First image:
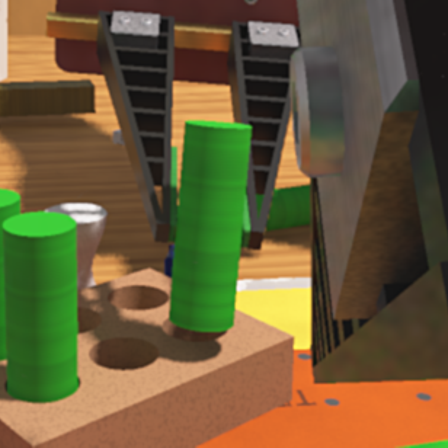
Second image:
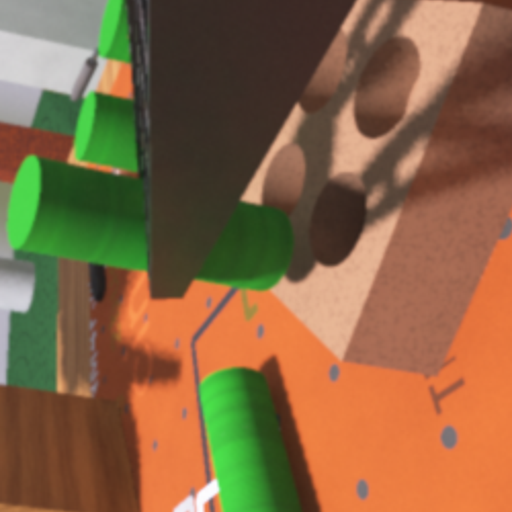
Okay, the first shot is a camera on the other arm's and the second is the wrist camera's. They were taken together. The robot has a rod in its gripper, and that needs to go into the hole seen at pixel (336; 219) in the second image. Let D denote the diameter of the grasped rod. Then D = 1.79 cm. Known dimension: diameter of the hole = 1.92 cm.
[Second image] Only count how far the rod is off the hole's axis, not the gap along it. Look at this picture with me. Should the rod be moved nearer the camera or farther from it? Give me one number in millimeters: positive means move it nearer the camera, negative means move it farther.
+10.3 mm
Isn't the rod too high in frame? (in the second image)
No
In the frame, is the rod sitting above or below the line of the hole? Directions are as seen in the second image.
Below
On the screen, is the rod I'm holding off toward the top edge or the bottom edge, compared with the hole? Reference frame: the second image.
bottom
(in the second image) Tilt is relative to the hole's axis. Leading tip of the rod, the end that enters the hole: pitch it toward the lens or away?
Toward the lens
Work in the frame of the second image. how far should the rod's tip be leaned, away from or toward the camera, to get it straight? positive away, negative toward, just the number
-9°
